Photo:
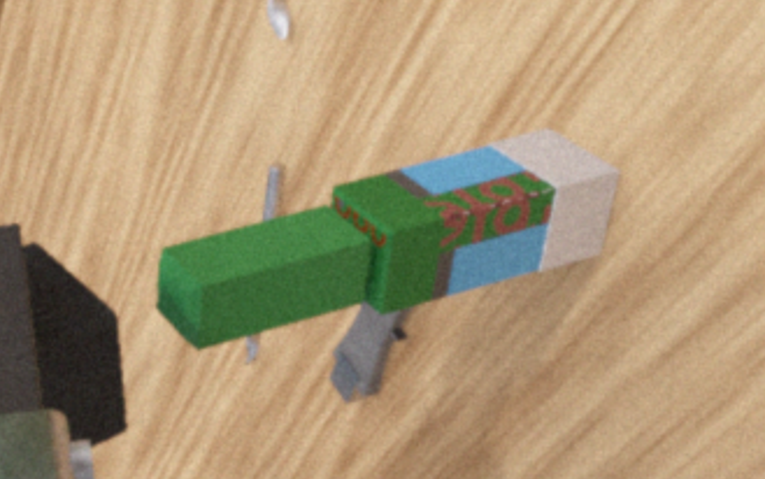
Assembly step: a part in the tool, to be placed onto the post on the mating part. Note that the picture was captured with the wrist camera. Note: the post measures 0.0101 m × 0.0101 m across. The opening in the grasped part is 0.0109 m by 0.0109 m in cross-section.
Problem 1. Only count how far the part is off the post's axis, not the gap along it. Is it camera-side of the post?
Yes.
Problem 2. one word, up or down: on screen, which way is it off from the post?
down
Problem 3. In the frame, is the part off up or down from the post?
down
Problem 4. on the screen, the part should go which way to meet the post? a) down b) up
b
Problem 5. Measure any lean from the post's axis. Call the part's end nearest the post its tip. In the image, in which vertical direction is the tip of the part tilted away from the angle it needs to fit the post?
Up
